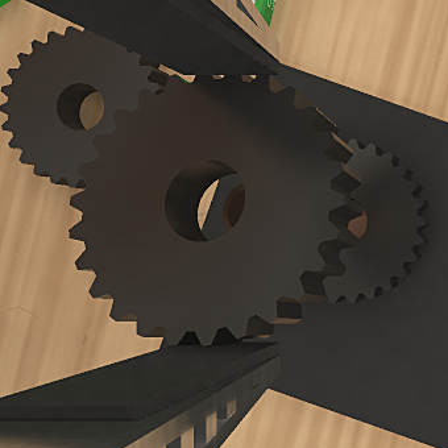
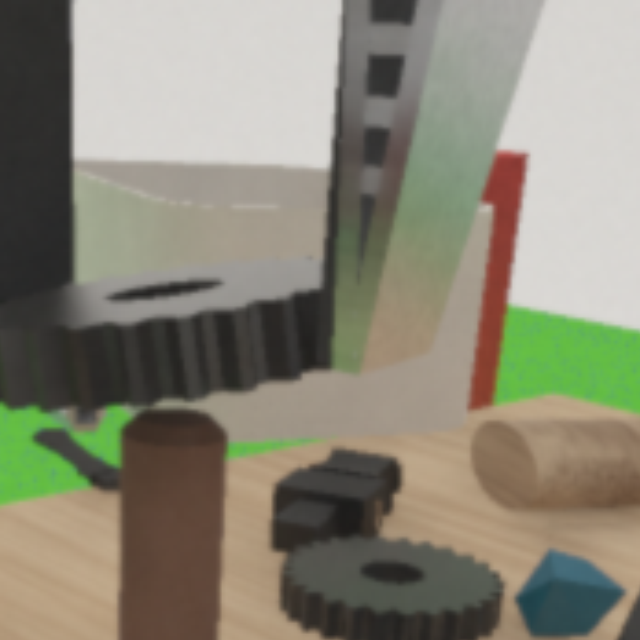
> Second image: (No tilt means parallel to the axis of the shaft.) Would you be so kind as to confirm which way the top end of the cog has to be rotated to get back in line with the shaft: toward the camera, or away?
Toward
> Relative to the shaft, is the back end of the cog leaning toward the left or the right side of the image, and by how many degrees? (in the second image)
Toward the left side, 10 degrees
